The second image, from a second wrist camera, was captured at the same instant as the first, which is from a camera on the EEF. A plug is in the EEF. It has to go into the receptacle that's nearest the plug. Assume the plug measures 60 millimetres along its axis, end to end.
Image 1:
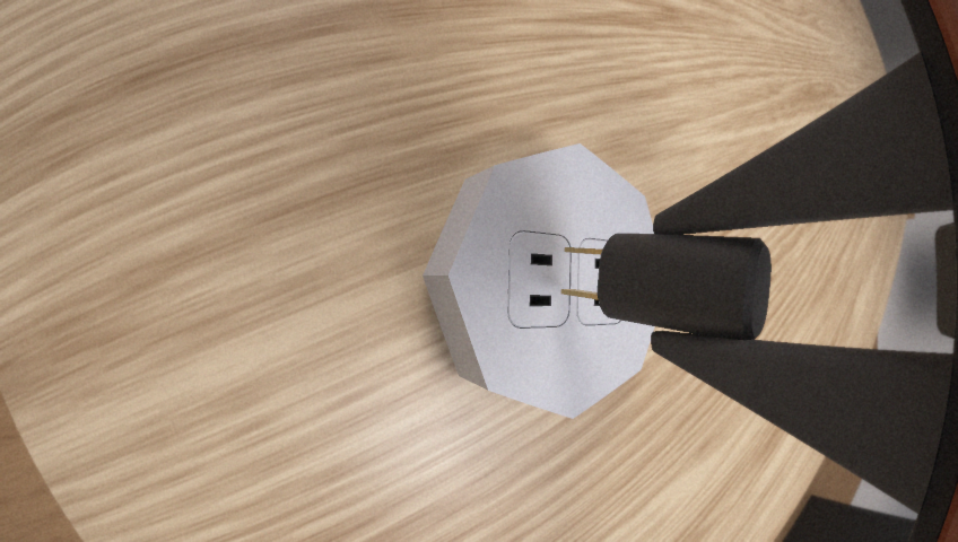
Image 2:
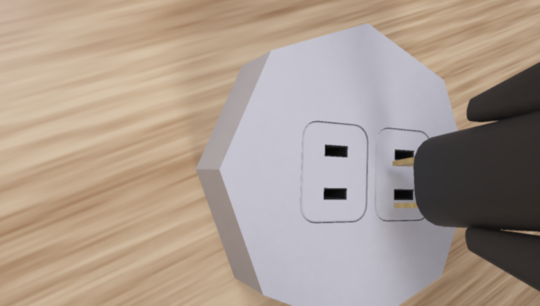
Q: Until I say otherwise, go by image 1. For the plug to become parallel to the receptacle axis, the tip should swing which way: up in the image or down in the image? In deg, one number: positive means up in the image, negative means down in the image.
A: -5
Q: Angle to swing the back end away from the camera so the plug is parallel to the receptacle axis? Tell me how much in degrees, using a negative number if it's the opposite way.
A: -9
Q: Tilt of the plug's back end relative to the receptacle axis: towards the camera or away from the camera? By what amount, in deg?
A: away, 9°
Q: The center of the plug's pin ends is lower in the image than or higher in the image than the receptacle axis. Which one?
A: higher
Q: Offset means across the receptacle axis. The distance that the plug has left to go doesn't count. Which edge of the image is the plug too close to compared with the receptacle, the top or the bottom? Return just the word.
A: top
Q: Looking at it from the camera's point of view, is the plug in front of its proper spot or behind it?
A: behind
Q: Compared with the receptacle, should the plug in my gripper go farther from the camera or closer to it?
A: It should go closer to the camera.
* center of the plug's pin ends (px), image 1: [568, 270]
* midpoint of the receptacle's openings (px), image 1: [541, 280]
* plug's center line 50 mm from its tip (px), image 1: [722, 287]
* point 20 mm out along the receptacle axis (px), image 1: [583, 280]
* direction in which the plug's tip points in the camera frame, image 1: [-0.58, -0.07, 0.81]
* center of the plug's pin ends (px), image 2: [401, 184]
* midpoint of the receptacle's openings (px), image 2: [404, 174]
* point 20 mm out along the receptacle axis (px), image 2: [454, 176]
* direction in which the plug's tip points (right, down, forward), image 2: [-0.29, 0.12, 0.95]
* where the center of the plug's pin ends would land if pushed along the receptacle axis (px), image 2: [388, 184]
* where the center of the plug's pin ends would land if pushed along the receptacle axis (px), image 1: [557, 271]
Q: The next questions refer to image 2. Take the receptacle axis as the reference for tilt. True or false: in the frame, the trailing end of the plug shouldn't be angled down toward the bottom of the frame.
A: False
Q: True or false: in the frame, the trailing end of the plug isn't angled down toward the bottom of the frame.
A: True
